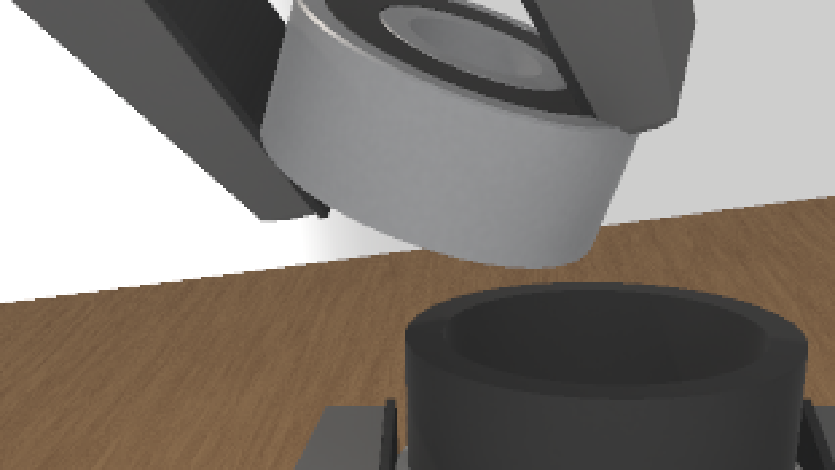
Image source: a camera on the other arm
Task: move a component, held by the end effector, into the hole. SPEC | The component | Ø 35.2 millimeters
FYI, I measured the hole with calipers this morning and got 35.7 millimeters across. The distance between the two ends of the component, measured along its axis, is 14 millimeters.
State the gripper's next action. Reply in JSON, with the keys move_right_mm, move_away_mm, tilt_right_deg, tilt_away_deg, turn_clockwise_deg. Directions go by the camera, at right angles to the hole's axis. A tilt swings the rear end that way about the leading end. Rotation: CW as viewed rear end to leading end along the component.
{"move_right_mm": 18.4, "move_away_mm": 5.3, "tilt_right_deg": -19, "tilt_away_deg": 10, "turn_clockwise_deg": 0}

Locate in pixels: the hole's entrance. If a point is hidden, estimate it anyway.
(604, 331)

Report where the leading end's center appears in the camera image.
(431, 179)

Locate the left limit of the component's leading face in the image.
(263, 121)

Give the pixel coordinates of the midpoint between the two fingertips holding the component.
(471, 141)

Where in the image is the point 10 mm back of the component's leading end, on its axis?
(463, 85)

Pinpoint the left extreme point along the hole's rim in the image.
(442, 330)

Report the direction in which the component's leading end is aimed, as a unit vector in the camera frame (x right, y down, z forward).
[-0.32, 0.79, 0.52]

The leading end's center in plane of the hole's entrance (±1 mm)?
No

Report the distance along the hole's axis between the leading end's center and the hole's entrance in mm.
17.4 mm

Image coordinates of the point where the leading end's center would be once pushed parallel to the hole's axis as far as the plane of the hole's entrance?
(433, 344)
